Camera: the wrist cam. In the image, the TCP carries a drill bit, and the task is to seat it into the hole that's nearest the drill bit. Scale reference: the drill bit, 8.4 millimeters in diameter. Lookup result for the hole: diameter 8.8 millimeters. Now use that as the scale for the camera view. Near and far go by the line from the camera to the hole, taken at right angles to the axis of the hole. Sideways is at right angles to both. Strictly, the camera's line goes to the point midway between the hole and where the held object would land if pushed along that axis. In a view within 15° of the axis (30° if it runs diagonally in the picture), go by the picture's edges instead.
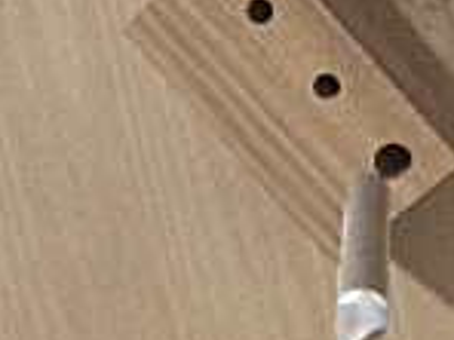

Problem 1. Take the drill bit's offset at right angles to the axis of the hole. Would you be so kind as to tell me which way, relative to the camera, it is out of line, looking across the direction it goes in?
Toward the camera
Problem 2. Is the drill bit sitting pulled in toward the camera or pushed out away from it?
Pulled in toward the camera, 2.5 mm.
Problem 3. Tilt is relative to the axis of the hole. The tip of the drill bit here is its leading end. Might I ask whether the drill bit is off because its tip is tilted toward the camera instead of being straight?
Yes
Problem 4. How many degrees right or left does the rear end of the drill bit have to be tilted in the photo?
8° left.
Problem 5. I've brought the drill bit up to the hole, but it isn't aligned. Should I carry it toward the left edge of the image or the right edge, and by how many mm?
The right edge, 2.6 mm
